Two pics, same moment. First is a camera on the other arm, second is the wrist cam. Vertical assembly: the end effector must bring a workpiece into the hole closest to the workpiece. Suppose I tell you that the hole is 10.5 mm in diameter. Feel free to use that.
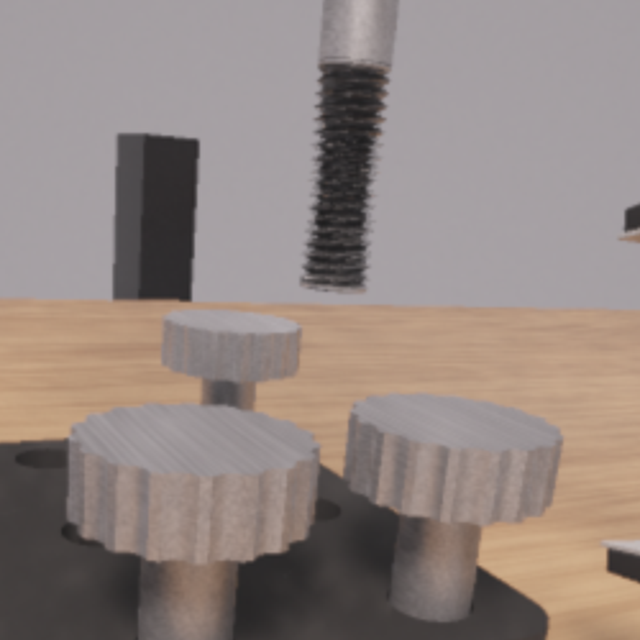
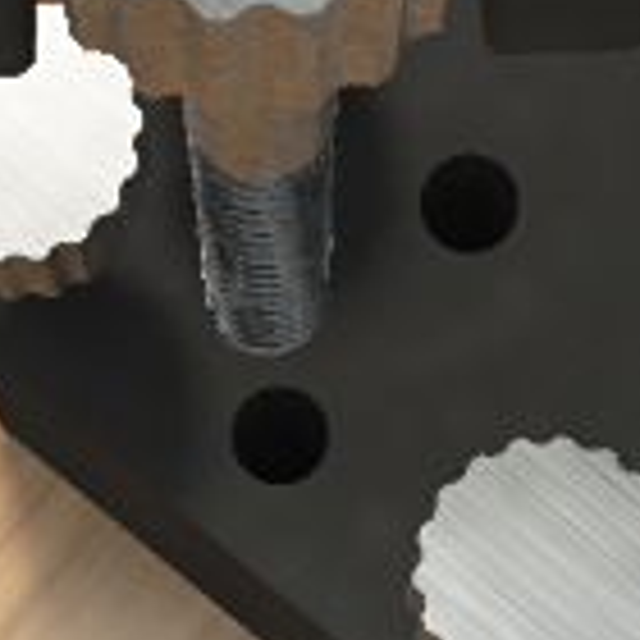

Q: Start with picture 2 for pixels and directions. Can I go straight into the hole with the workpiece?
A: No. Shift the workpiece 0.8 mm right. Then push it straight in.
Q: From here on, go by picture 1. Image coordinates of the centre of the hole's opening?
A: (307,508)
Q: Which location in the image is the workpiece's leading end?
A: (333,288)
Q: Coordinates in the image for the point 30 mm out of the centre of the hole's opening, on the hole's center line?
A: (325,308)
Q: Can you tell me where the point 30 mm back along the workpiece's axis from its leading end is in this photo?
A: (355,57)
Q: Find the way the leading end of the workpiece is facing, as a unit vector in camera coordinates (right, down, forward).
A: [-0.09, 0.96, 0.27]
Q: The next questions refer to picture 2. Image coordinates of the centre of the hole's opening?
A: (280,435)
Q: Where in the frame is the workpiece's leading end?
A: (267,298)
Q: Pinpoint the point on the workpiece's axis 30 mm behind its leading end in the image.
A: (260,92)
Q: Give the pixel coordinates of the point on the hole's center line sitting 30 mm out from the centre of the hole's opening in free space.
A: (277,314)
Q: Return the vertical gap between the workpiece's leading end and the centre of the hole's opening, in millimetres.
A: 33.0 mm
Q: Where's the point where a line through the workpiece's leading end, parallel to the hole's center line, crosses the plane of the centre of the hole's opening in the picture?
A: (272,435)
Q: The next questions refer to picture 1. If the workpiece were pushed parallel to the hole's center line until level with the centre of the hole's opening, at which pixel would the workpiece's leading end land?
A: (312,509)
